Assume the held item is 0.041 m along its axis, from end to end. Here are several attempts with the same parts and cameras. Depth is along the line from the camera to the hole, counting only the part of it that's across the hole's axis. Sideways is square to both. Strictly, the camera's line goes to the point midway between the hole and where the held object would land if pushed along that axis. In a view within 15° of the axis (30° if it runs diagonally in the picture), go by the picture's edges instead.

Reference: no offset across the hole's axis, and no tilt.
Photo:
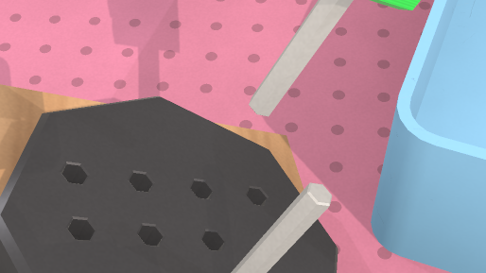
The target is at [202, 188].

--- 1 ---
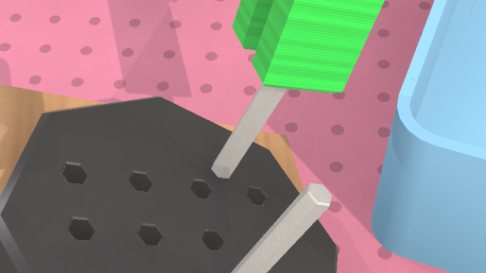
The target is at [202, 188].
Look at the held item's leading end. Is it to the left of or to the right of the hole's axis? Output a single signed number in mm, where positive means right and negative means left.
1.1
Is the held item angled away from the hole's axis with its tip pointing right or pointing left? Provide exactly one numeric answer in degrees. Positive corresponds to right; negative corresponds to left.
2
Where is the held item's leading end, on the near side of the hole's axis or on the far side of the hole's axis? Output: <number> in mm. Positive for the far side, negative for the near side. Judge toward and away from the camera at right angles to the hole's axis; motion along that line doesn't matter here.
6.8
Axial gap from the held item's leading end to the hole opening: 1.4 mm

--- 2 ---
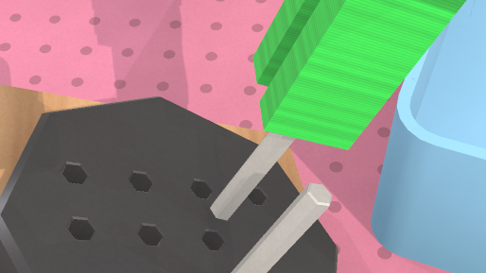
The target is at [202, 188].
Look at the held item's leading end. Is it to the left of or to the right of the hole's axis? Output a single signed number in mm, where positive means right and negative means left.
5.9
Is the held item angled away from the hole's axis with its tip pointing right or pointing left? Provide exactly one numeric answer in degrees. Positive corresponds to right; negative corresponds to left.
-1
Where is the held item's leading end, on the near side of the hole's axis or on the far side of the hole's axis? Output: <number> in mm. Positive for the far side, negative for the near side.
-5.1
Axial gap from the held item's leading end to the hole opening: 2.7 mm

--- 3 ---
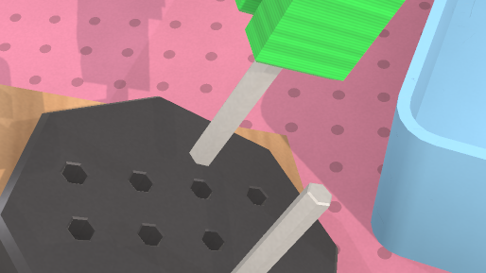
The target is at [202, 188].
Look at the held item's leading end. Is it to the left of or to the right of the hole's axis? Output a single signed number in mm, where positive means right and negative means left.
-4.0
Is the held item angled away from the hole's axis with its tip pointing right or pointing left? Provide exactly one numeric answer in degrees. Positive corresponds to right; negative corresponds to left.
-2
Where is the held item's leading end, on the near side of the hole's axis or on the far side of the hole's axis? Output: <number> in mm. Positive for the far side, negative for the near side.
-8.6
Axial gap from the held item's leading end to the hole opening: 15.2 mm

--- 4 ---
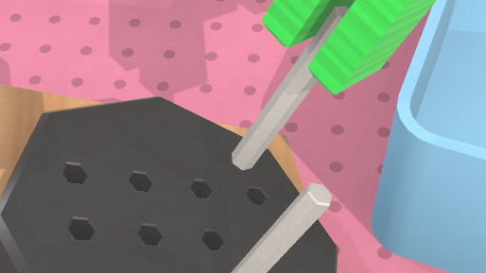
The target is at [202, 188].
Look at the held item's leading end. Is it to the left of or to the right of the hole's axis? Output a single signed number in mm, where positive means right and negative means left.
3.3
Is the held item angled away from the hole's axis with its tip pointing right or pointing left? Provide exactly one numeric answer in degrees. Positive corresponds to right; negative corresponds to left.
0
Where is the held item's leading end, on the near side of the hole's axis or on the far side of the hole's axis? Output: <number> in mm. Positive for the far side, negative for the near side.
2.2
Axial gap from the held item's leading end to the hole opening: 10.9 mm

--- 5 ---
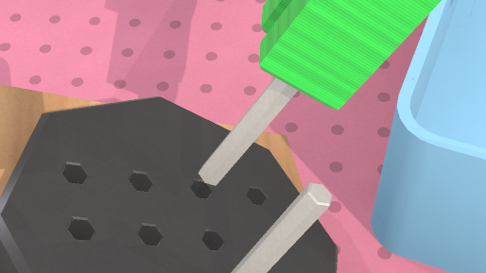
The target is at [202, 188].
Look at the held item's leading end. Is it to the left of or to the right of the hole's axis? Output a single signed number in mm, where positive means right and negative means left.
-0.4
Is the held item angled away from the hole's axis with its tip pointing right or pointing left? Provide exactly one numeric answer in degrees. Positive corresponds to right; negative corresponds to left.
-4
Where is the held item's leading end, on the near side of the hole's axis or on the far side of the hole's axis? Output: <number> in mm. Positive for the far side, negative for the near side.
-3.9
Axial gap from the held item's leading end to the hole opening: 7.6 mm

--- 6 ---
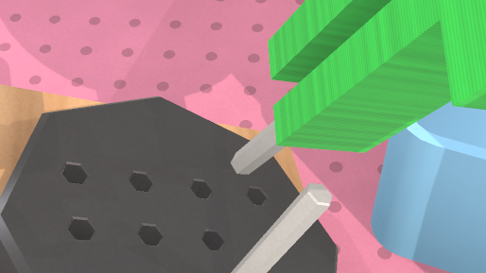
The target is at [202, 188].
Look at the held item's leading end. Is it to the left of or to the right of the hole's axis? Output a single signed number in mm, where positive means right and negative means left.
3.7
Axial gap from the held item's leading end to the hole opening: 12.2 mm

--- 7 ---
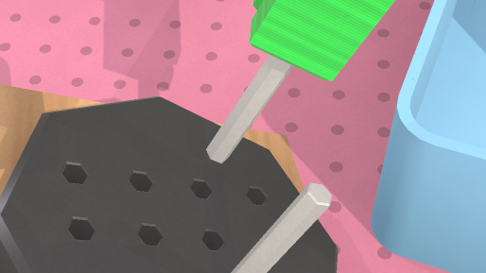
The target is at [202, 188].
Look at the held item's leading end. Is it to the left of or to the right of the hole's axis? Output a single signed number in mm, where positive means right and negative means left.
-1.7
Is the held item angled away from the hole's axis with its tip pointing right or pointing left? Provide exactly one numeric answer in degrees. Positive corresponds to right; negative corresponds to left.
0
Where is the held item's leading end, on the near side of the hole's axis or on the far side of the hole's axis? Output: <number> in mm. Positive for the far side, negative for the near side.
2.5
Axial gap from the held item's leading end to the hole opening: 8.2 mm
